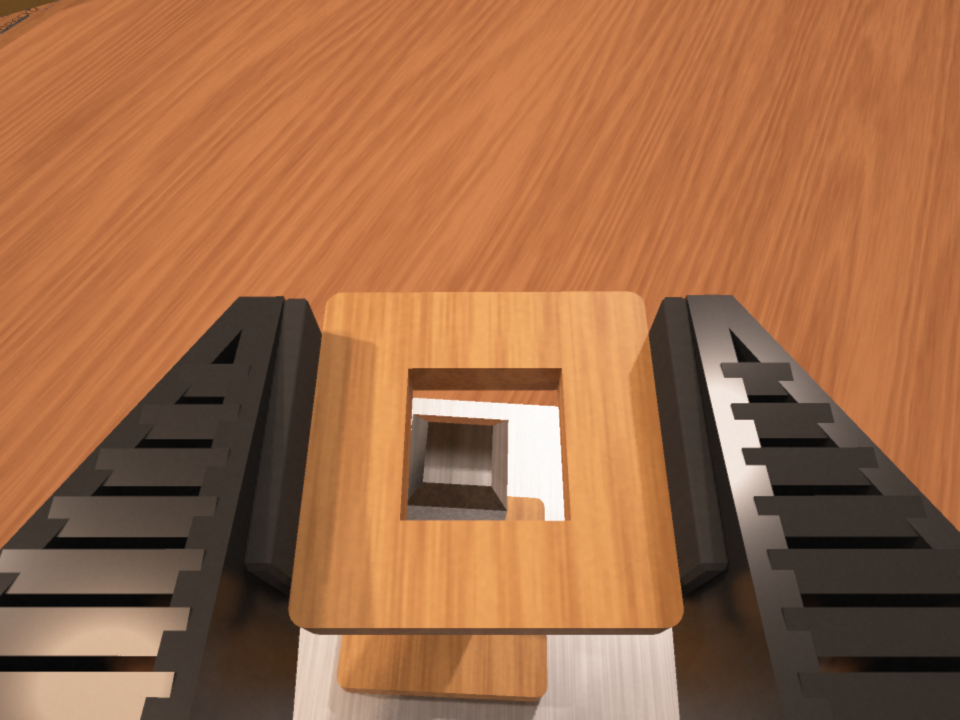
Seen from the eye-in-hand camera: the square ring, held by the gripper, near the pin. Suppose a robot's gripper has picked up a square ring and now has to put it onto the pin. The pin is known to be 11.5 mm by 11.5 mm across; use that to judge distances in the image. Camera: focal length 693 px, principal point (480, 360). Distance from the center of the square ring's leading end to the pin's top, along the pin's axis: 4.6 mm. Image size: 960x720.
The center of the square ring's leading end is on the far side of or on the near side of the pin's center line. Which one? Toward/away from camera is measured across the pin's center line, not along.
near side
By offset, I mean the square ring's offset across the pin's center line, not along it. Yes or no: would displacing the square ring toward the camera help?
No
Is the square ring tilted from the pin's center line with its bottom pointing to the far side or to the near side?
far side
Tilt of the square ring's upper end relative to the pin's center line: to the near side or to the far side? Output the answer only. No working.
near side
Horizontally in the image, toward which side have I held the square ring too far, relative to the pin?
The right.
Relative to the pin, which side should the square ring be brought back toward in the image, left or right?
Left
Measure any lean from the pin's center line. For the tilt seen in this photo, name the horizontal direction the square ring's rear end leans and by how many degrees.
Left, 3°
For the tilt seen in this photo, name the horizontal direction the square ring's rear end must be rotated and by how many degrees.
Right, 3°
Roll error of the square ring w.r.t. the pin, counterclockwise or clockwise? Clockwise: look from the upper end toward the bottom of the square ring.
counterclockwise
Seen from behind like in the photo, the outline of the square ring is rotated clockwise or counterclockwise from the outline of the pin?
counterclockwise
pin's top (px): (458, 453)
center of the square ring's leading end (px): (485, 458)
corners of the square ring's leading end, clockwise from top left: (336, 318), (633, 317), (671, 635), (300, 635)
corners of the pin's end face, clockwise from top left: (428, 421), (493, 425), (491, 486), (422, 482)
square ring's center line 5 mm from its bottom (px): (485, 441)
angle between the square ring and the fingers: 90°
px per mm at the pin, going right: 8.9
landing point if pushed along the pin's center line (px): (482, 476)
